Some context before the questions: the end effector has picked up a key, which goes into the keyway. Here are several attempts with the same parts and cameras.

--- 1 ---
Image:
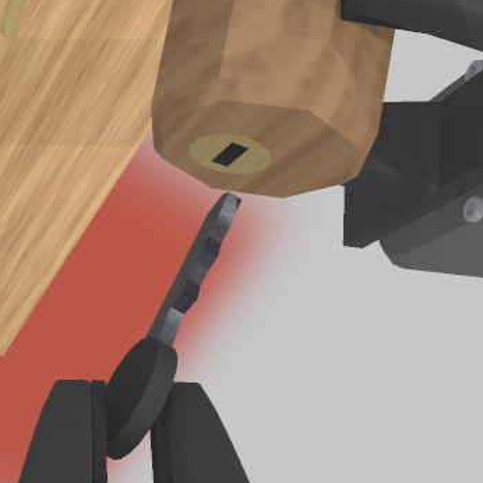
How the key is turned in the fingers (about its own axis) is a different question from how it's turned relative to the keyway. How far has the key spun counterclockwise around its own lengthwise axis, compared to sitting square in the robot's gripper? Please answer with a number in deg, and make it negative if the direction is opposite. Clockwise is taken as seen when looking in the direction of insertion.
-15

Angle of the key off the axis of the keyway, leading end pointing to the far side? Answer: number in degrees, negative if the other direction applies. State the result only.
-3

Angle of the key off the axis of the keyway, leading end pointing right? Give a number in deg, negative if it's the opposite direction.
15

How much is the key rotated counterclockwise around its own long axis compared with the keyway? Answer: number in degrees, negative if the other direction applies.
-2

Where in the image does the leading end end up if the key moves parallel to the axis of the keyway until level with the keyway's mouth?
(241, 150)

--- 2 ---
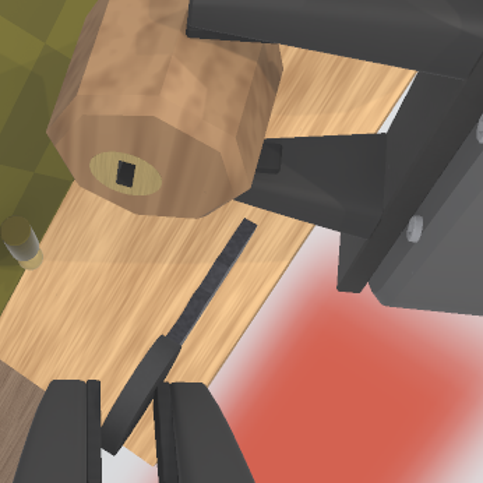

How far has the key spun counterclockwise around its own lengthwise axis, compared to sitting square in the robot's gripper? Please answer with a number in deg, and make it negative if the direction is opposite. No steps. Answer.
-2

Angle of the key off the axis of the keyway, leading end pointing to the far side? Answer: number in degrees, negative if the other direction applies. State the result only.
3

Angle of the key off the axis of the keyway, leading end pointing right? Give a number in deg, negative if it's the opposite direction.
16

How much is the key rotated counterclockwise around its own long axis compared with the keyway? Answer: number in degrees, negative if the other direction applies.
0

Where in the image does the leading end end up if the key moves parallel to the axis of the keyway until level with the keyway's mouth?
(258, 192)

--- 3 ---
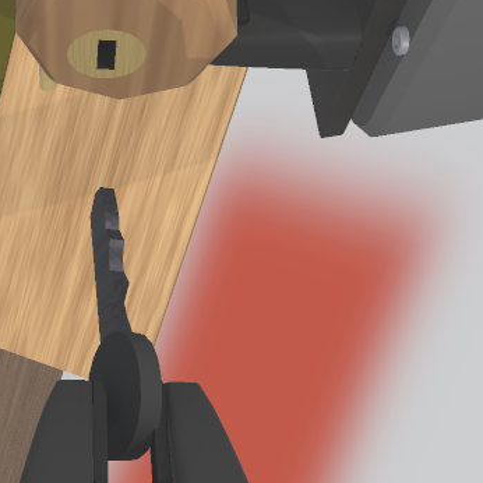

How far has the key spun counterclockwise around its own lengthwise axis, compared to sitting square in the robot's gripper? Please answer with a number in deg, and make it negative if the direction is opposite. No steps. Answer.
-21

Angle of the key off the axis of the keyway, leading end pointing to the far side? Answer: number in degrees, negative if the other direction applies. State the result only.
3

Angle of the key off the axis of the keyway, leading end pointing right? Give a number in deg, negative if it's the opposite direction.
-5

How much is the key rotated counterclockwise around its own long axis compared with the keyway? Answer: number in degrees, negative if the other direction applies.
-21

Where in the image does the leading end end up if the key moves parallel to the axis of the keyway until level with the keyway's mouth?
(106, 65)

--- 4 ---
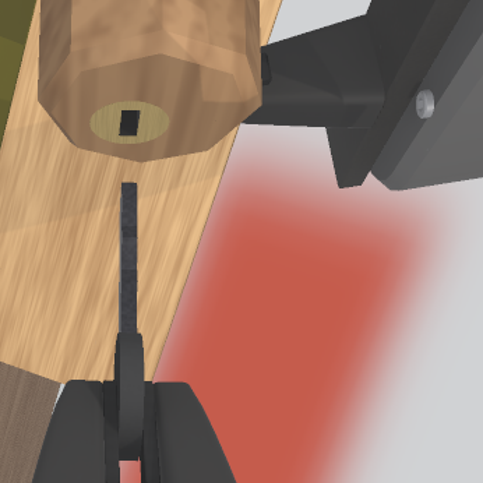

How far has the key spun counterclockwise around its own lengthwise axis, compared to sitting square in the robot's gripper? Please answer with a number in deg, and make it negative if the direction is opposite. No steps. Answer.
0

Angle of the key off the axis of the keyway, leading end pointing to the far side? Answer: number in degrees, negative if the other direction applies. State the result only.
0

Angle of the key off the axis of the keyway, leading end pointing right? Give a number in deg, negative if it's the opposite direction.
0

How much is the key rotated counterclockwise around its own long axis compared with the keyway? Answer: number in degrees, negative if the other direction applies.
0

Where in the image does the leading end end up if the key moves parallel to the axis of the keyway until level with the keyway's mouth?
(129, 123)

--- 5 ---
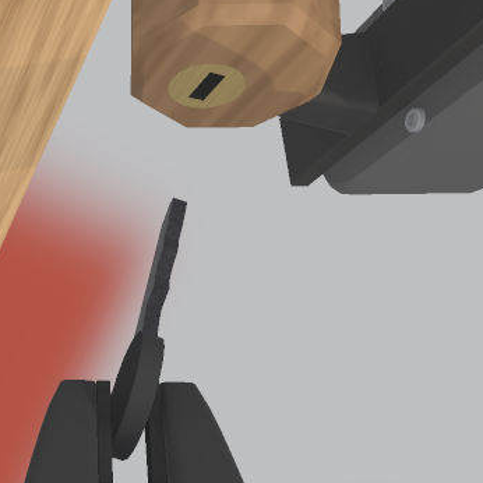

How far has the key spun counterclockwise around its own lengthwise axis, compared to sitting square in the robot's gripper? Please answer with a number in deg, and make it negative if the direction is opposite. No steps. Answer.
-10

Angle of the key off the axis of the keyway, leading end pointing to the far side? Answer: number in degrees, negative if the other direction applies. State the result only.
9

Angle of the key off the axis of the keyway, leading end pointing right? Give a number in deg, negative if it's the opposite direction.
12

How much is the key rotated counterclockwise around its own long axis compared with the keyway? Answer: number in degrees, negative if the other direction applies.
10

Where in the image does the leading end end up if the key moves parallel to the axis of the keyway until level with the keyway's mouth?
(177, 84)

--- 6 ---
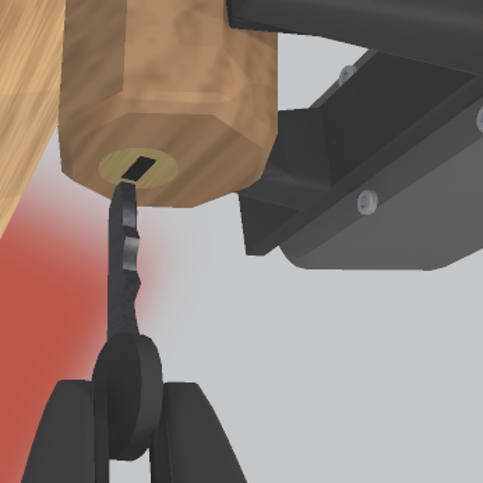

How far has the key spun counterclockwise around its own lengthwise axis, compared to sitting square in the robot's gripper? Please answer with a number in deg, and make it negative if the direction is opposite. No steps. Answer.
-21

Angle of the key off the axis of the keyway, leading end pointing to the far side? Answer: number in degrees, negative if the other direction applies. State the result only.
-1

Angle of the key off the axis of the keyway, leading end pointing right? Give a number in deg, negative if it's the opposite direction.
-2

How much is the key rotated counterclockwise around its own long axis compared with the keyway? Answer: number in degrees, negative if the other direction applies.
-1

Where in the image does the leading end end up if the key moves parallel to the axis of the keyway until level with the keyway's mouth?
(125, 168)

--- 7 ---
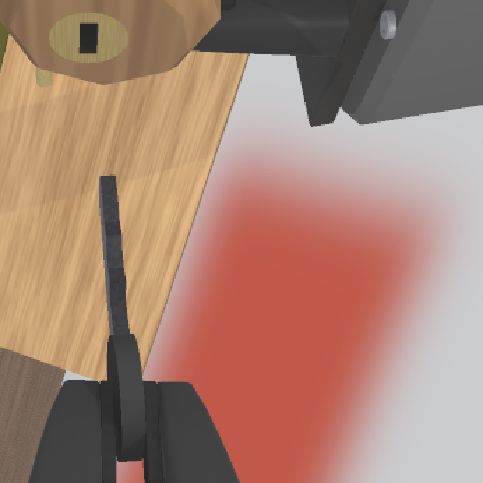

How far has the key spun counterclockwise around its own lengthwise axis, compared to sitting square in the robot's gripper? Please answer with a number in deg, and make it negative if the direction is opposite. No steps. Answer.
-2

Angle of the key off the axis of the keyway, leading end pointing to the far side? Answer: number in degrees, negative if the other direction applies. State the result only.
-5

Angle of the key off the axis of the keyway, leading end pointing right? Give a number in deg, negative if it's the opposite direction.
-5

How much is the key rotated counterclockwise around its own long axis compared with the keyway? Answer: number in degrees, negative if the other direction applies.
-2

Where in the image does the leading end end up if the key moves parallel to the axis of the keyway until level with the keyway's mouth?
(108, 38)
